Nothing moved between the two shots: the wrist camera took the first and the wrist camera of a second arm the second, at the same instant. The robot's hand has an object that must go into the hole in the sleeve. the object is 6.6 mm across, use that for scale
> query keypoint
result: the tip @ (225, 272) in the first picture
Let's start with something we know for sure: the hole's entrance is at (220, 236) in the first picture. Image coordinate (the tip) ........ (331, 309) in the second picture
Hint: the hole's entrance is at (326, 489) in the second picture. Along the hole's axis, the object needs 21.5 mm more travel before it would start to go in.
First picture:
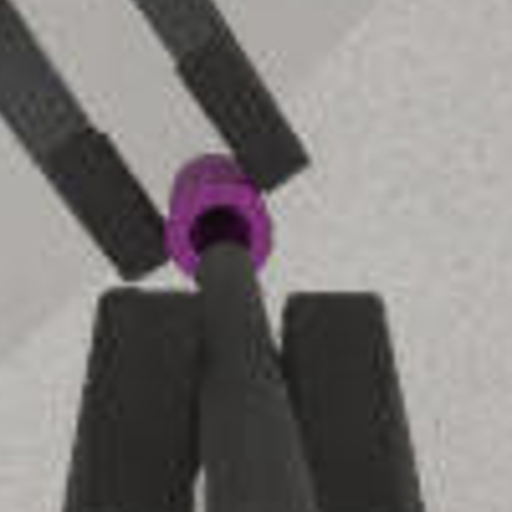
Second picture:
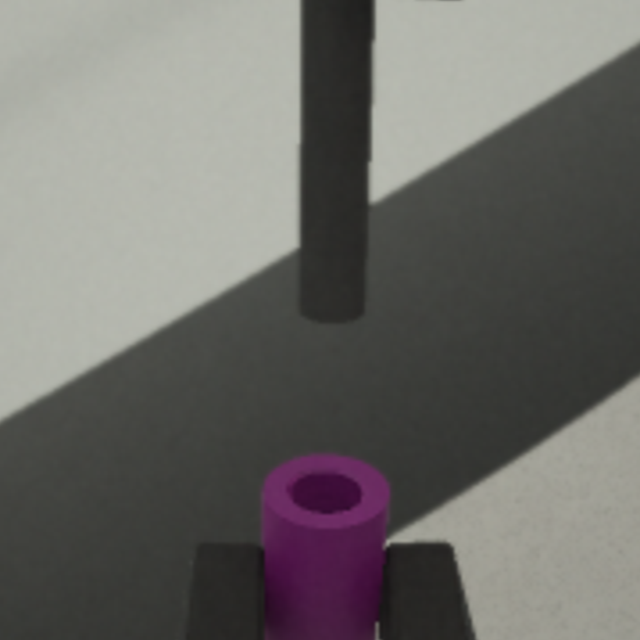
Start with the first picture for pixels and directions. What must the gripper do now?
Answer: It's lined up and straight, so guide it straight in.
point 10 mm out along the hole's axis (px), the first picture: (222, 252)
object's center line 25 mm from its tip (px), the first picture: (234, 331)
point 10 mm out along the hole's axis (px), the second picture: (329, 411)
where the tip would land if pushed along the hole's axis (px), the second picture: (325, 489)
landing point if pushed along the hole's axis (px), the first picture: (220, 235)
